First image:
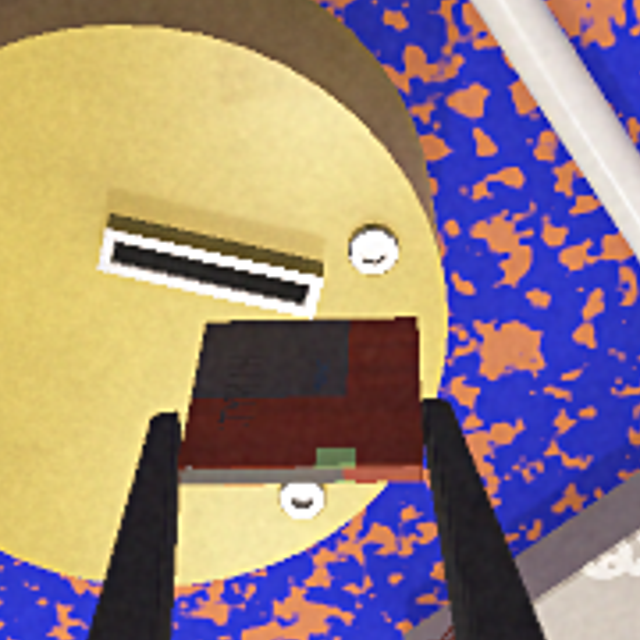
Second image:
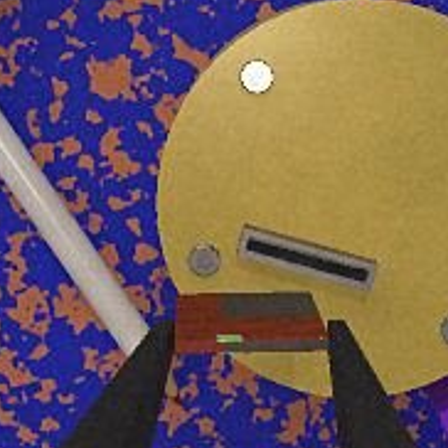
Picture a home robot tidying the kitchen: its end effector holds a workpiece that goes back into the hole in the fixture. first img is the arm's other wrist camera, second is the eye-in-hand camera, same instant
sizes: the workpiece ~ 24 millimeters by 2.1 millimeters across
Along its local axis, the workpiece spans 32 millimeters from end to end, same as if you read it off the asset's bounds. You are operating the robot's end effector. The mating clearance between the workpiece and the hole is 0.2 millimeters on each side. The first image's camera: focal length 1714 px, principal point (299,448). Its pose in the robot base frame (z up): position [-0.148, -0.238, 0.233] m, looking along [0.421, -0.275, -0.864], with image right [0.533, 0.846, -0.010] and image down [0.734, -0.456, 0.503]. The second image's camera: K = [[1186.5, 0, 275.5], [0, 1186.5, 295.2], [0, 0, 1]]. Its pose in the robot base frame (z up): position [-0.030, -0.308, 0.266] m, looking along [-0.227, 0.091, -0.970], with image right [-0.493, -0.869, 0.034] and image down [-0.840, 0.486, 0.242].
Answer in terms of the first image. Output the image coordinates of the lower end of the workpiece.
(312,326)

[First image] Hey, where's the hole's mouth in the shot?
(210,274)

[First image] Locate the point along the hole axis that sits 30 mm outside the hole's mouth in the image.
(195,388)

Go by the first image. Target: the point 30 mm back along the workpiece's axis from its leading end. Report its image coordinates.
(300,465)

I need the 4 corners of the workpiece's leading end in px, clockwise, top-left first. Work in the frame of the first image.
(205,320), (418,316), (418,332), (207,337)

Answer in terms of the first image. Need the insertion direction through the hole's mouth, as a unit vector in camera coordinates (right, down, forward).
[0.01, -0.50, 0.86]

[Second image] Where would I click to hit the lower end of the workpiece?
(243,298)

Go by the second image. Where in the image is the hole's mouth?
(307,260)

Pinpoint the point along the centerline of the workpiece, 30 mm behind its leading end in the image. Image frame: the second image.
(251,342)

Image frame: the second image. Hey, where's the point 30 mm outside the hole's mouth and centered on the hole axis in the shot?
(318,297)

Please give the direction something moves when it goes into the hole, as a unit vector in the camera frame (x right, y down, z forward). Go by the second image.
[-0.03, -0.24, 0.97]

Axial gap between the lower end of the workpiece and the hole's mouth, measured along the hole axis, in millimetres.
20.6 mm

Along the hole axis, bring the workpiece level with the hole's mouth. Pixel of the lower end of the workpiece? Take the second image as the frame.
(242,272)

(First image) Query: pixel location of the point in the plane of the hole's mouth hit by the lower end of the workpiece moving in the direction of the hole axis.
(312,252)

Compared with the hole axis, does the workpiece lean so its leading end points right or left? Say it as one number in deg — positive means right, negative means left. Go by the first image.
2

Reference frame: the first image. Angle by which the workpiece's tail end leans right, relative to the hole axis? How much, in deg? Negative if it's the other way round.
-2

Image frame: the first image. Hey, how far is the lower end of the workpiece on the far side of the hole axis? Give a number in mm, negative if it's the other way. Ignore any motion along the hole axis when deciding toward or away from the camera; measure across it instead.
-3.9

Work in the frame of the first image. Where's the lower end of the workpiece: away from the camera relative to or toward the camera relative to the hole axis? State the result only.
Toward

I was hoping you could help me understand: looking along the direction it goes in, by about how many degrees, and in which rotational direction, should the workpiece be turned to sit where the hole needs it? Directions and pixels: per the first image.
16° clockwise

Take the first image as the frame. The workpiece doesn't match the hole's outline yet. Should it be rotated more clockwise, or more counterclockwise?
It should be rotated more clockwise.

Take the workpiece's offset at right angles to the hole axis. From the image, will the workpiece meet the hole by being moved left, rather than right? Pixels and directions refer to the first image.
Yes

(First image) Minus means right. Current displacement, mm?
-12.4 mm

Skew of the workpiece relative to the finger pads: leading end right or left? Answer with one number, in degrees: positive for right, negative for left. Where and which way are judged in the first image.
4
